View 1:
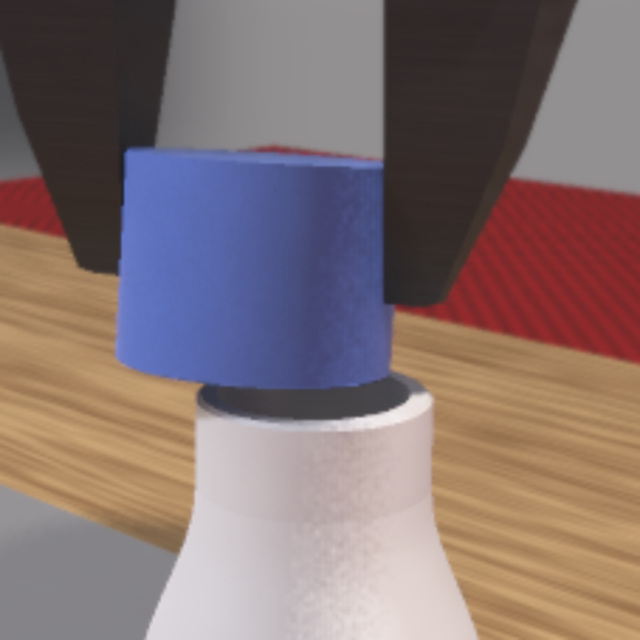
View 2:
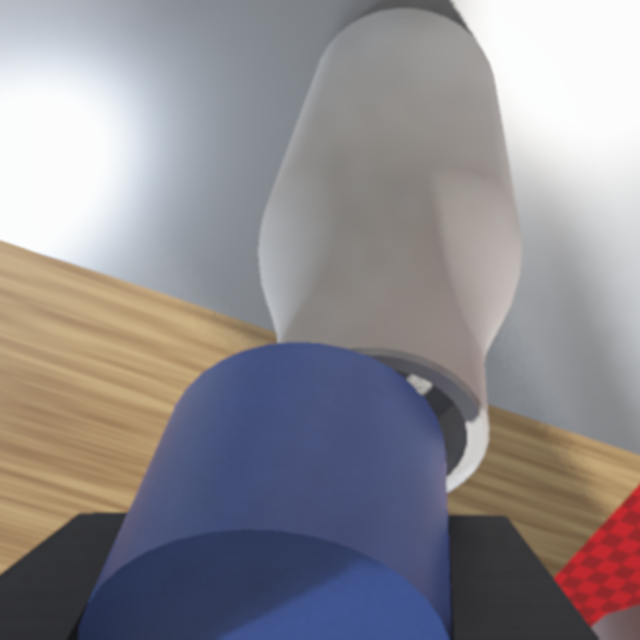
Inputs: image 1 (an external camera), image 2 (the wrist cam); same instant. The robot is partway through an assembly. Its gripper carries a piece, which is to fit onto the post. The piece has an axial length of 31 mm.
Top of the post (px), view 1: (313,391)
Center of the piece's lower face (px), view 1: (252,363)
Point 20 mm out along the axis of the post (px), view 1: (314,259)
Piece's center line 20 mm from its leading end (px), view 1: (260,230)
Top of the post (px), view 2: (373,437)
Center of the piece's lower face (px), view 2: (306,455)
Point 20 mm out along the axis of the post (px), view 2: (361,563)
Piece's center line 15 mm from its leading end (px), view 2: (290,542)
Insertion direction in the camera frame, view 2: [0.02, -0.48, 0.88]
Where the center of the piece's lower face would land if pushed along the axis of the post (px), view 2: (310,437)
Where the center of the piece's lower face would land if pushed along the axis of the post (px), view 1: (252,385)
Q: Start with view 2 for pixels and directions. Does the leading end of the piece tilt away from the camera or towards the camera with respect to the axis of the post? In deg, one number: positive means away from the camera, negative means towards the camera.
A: 7
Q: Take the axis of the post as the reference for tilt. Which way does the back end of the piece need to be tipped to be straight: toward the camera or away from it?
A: The back end needs to be tipped away from the camera.
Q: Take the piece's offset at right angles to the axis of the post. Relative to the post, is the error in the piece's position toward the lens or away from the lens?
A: Away from the lens
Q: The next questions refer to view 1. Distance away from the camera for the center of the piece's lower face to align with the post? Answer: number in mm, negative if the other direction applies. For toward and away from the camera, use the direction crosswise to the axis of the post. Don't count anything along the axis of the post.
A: -3.1
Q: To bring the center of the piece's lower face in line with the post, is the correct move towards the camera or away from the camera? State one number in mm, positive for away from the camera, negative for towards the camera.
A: -3.1
